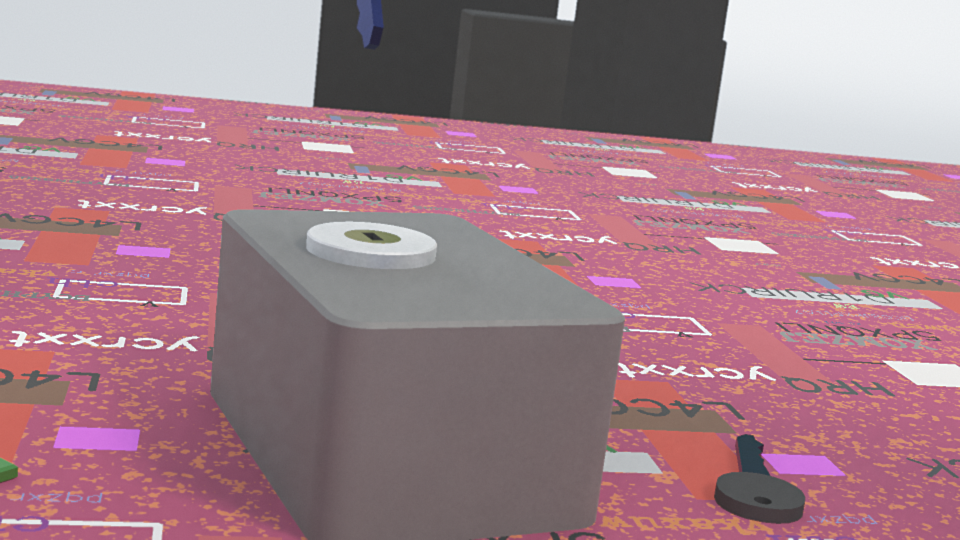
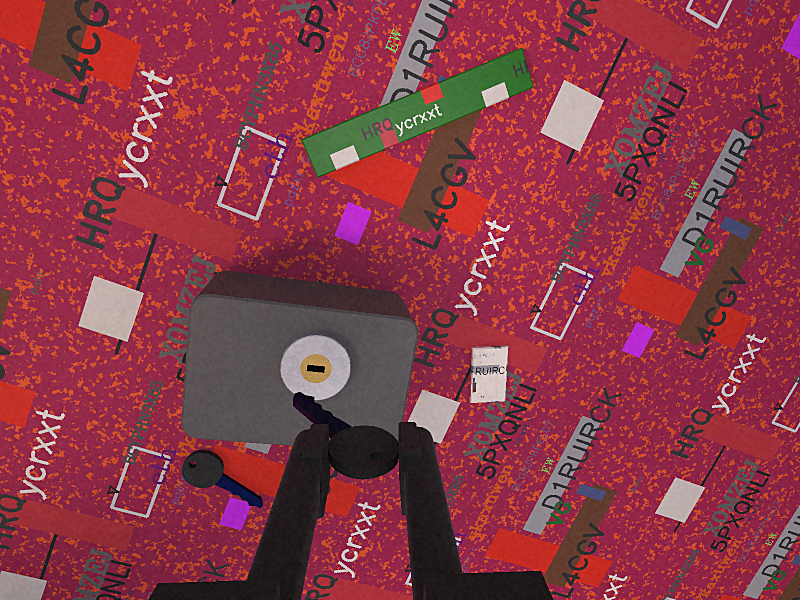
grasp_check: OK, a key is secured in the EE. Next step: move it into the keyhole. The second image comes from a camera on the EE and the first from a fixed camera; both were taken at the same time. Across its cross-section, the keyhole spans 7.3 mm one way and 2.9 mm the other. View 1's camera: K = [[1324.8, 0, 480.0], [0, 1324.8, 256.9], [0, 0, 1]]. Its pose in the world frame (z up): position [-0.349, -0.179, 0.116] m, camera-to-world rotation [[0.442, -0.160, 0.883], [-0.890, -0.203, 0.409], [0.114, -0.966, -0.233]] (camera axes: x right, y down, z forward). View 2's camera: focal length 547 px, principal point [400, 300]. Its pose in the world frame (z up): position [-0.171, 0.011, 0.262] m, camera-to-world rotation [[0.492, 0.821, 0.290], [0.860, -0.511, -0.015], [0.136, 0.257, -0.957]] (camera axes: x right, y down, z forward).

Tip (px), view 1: [371, 46]
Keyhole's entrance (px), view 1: [372, 236]
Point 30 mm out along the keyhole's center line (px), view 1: [385, 102]
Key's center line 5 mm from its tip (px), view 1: [369, 25]
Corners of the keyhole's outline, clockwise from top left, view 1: [361, 232], [373, 232], [384, 240], [372, 240]
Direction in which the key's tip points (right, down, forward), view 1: [0.11, 0.95, -0.29]
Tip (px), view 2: [297, 395]
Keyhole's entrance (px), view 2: [315, 368]
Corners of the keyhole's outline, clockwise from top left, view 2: [307, 364], [325, 366], [324, 372], [306, 371]
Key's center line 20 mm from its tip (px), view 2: [330, 423]
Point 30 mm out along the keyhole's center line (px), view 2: [314, 400]
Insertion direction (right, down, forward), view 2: [-0.14, -0.26, 0.96]
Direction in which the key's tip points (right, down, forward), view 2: [-0.64, -0.30, 0.71]
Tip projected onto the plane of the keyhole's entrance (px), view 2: [301, 351]
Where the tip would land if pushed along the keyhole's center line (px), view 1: [353, 243]

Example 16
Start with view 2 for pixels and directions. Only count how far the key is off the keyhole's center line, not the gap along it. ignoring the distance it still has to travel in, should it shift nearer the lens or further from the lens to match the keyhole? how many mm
further from the lens, 7.2 mm

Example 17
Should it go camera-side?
No.

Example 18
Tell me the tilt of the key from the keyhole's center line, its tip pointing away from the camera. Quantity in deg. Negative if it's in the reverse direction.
-3.5

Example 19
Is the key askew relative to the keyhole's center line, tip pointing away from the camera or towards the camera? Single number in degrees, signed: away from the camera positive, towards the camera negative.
-3.5

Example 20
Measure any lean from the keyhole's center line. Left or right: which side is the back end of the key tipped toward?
Right

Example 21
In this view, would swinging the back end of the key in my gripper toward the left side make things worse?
No

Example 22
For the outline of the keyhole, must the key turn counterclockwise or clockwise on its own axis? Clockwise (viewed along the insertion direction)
Clockwise
